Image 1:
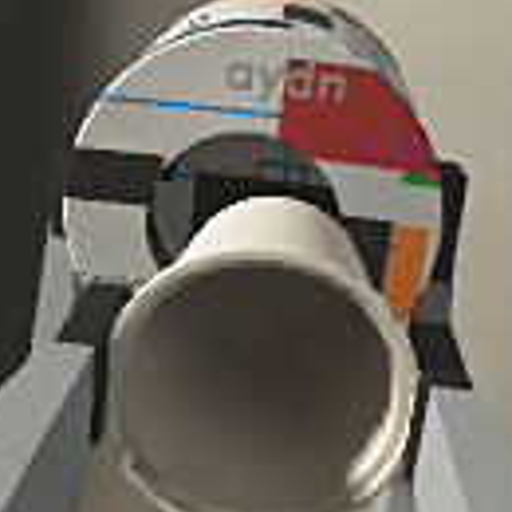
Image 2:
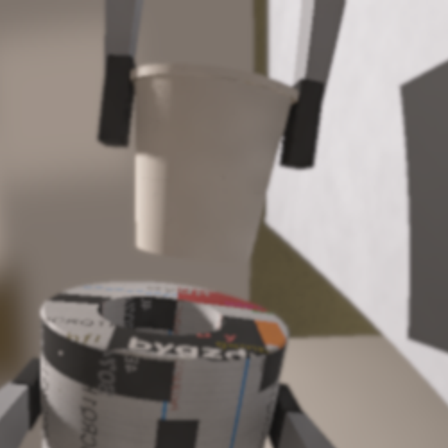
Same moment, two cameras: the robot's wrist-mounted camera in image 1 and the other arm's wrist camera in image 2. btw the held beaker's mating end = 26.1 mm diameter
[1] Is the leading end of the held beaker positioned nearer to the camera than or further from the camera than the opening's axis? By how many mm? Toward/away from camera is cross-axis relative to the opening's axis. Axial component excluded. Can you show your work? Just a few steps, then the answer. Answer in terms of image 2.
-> Image 2: tip at (193, 250), opening at (161, 312)
Image 1: tip at (273, 282), opening at (243, 227)
Let g be the gap along the axis, d the offset away from image 2's camera, and s the offset to the right in image 2
s ≈ 5.9 mm
In image 2 it looks 15.4 mm out along the axis: 0.96 g + 0.29 d - 0.01 s = 15.4
In image 1 it looks 6.9 mm out along the axis: 0.31 g - 0.95 d - 0.09 s = 6.9
Solving: g = 16.8 mm, d = -2.3 mm
Final answer: Nearer, 2.3 mm

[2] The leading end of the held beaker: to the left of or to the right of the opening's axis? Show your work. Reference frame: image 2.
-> Tip at (193, 250), opening at (161, 312)
Gap along the axis ≈ 16.8 mm
Pushed straight in, it lands at (185, 318)
Its miss has a component of 24.2 px to the right
Scale that way ≈ 4.12 px/mm
Offset = 24.2 / 4.12 = 5.9 mm
Final answer: Right
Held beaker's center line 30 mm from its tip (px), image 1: (262, 369)
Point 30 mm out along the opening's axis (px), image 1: (227, 295)
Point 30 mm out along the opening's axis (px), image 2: (174, 190)
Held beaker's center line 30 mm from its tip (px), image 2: (209, 122)
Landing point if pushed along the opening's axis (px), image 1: (277, 245)
